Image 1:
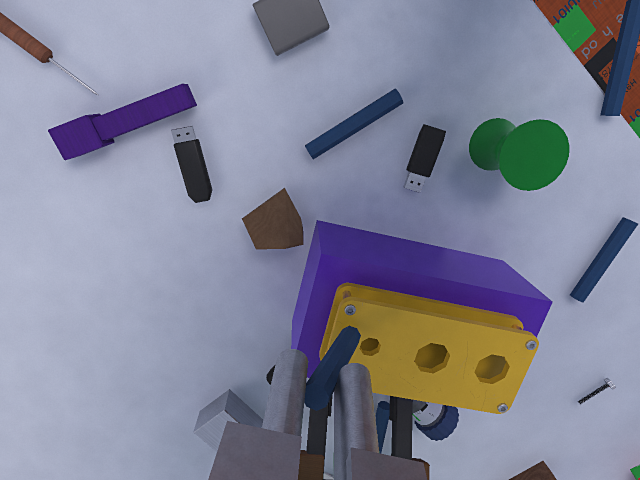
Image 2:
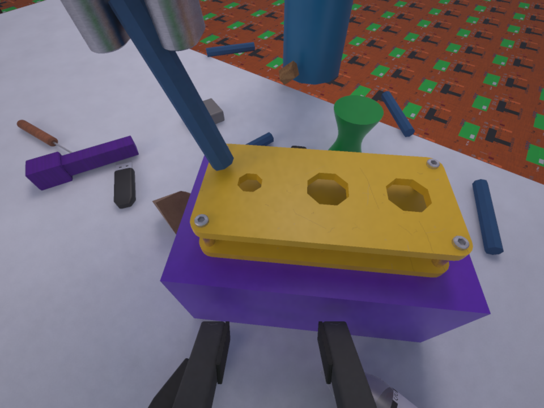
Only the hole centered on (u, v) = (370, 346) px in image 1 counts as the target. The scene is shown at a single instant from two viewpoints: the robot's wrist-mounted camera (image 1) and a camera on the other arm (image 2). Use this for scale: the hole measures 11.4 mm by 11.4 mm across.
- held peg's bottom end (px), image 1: (350, 335)
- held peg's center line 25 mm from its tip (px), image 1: (340, 353)
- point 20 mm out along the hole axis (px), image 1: (376, 368)
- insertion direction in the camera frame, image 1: [-0.04, -0.33, 0.94]
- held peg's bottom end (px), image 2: (223, 163)
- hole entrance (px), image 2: (249, 182)
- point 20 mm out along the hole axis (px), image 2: (246, 151)
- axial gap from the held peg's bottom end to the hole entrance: 4.4 mm
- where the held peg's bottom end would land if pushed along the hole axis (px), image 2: (224, 169)
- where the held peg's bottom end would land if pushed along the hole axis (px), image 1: (349, 331)
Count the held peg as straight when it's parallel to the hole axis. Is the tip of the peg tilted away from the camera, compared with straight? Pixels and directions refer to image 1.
Yes
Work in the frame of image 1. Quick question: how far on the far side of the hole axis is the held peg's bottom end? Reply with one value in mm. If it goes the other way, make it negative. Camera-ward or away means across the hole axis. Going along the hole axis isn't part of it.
-12.7
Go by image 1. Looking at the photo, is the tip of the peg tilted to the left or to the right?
To the right.
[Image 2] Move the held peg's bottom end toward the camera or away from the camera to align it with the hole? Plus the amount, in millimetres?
toward, 10.9 mm
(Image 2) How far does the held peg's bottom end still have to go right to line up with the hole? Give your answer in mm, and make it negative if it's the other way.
+11.2
